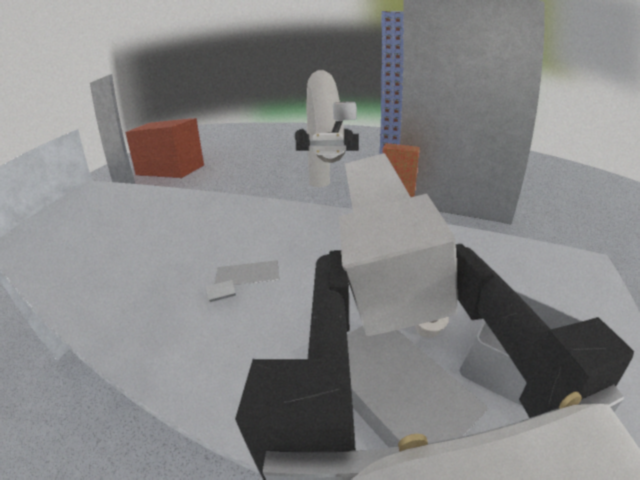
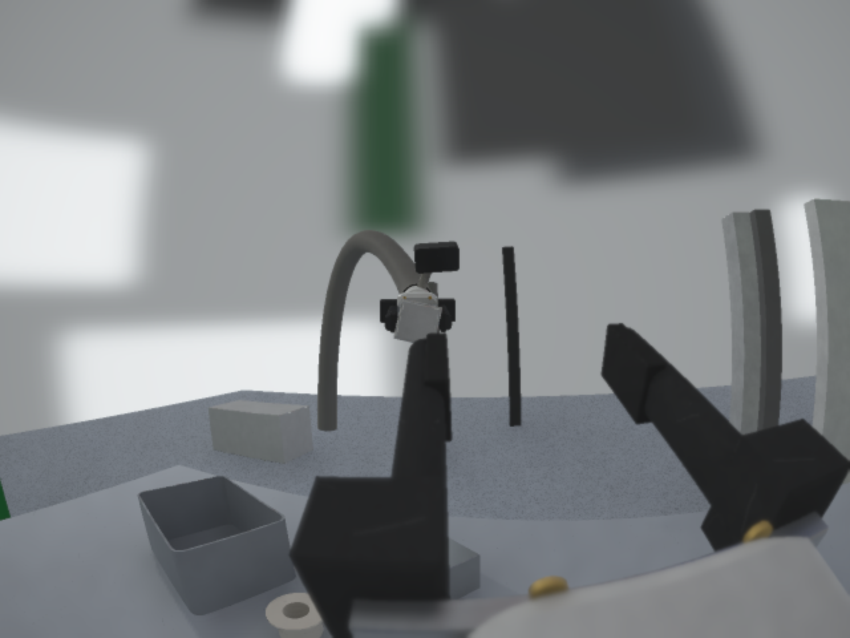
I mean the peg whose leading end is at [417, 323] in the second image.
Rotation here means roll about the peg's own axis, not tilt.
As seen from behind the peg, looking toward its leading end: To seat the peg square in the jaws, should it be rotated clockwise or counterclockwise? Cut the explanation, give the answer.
clockwise
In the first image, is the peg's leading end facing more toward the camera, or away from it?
away
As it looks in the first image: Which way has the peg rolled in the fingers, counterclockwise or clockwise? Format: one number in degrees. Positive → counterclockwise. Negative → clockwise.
14
